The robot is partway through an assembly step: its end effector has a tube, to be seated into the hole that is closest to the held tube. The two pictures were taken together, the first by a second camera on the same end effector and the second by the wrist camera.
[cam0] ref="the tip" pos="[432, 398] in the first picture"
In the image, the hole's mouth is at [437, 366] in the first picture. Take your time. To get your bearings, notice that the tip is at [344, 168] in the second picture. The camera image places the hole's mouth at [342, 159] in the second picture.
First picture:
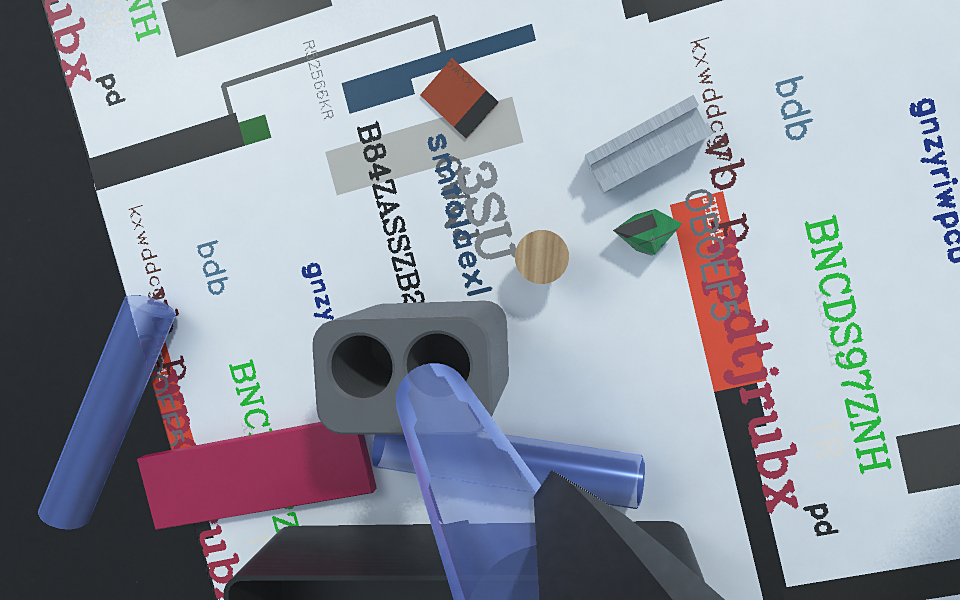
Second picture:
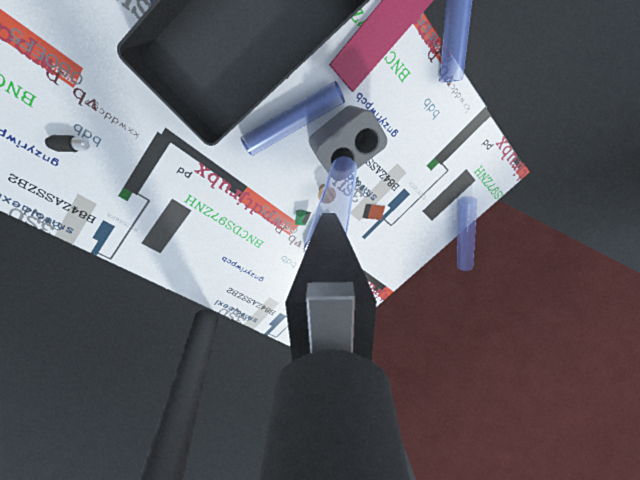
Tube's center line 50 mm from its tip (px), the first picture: [456, 447]
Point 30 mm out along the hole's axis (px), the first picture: [421, 381]
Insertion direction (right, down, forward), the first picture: [0.14, -0.10, 0.98]
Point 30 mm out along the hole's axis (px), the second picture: [349, 166]
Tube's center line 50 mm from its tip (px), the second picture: [338, 192]
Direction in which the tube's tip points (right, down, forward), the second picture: [0.17, -0.60, 0.78]
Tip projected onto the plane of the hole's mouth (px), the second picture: [336, 159]
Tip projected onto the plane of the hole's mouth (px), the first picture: [451, 376]

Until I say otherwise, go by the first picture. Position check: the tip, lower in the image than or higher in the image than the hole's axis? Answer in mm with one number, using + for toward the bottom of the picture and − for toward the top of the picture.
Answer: +4.2

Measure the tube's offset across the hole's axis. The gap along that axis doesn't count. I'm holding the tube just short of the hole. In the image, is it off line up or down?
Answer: down

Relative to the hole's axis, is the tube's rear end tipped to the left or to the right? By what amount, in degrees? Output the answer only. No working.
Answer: Right, 19.6 deg

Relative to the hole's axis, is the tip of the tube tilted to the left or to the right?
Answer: Left

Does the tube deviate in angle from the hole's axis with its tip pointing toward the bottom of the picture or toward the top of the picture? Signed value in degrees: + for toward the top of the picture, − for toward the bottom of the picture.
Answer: +2.9

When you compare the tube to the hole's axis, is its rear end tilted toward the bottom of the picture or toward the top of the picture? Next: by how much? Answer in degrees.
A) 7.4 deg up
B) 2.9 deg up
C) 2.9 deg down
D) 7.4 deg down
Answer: C
